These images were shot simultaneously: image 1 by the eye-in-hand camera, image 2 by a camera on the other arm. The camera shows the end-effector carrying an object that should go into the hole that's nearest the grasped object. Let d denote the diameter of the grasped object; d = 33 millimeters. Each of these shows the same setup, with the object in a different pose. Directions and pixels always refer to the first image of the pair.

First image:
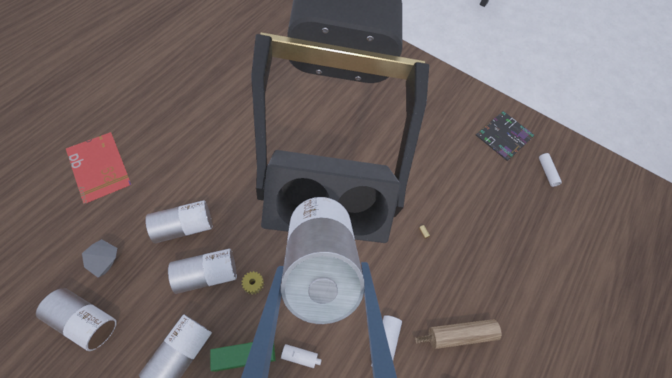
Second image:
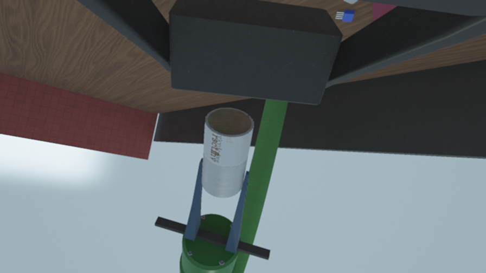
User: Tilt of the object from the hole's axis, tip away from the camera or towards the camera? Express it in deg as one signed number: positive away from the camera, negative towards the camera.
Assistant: 0
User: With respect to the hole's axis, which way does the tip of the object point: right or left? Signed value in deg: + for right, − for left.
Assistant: 0
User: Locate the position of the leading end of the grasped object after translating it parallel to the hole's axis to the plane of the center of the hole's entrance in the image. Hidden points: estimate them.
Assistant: (319, 204)

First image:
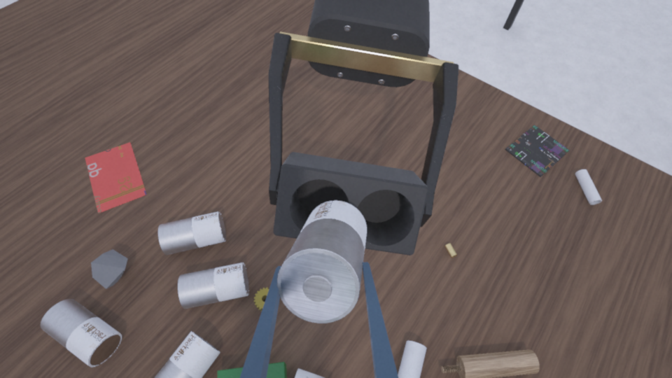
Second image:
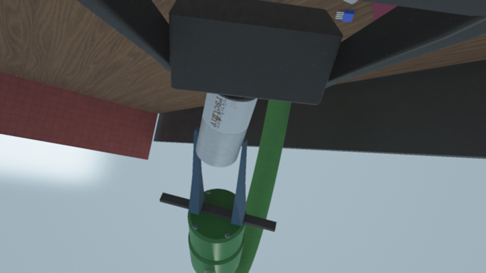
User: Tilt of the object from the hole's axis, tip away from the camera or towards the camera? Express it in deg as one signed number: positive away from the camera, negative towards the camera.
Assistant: -1
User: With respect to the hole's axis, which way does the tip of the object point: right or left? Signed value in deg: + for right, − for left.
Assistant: 7
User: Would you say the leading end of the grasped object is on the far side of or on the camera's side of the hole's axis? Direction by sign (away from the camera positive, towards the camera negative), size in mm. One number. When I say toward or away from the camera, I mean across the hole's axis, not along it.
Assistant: 7.9
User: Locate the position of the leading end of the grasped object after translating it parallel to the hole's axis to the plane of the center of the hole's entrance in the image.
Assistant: (336, 222)
